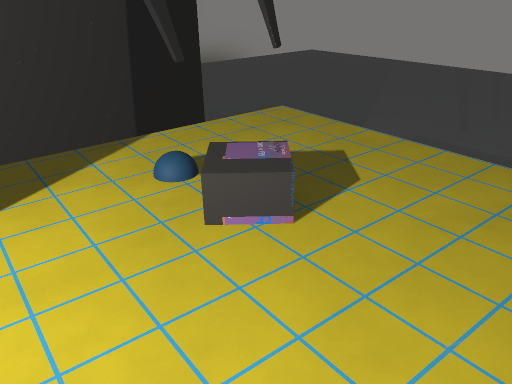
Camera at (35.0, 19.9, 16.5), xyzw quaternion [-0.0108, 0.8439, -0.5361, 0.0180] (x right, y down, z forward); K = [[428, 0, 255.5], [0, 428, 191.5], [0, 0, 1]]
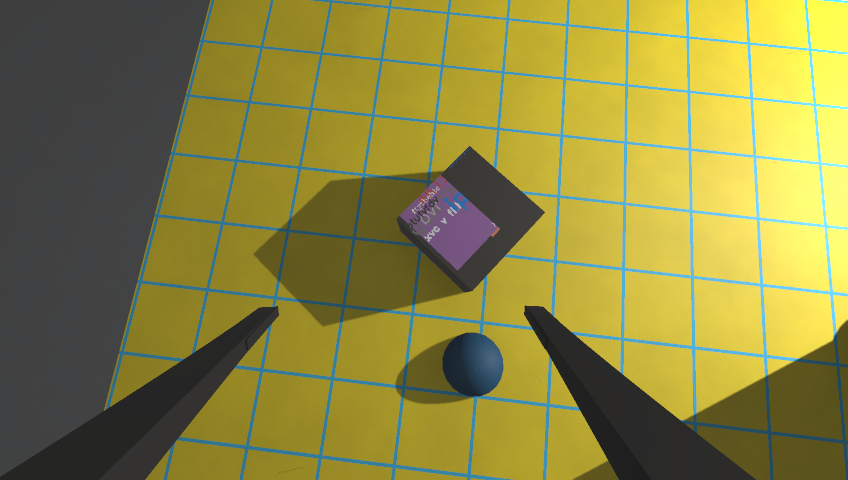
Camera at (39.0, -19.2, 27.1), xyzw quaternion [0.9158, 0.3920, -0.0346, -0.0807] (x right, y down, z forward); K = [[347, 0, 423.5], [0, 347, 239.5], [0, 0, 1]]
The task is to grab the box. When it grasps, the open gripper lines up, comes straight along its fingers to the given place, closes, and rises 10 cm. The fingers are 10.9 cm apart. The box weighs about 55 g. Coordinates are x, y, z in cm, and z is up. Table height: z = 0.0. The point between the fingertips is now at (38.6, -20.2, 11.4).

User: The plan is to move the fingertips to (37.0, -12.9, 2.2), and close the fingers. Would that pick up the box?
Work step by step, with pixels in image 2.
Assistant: Open fingertips: (393, 221) and (540, 221)
Their height above the table: 2.2 cm
Way in: clear.
The fingers overlap it by 2.5 cm from their tips.
Width at the pads: 10.0 cm
Once gripped, the pads press on it head-on.
Weight: about 55 g
Center of mass: (467, 222)
The pads can hold that.
Answer: Yes.
